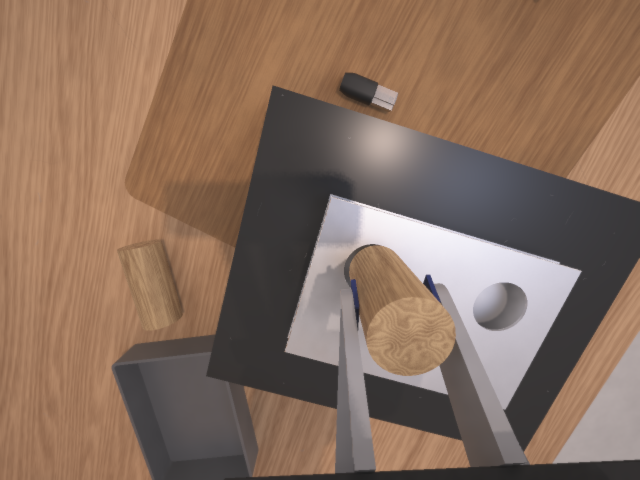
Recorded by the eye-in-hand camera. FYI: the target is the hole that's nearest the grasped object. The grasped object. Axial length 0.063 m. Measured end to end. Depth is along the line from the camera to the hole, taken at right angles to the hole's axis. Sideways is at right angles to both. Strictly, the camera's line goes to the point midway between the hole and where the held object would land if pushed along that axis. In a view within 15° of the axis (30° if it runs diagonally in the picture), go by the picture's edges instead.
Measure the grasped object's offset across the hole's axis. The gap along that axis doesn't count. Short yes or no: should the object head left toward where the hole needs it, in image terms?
Yes
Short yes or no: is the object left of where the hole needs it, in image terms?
No
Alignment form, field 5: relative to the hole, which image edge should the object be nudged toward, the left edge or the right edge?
Left edge
